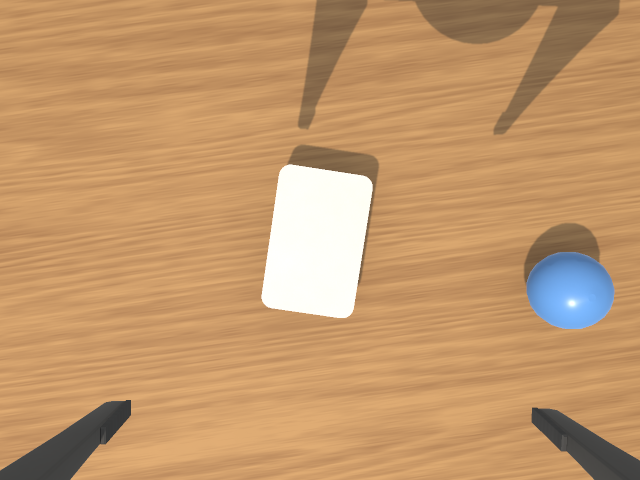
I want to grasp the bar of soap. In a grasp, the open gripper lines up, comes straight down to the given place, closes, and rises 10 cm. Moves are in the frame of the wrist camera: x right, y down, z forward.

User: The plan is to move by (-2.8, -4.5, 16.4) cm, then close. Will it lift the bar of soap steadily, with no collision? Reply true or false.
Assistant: true
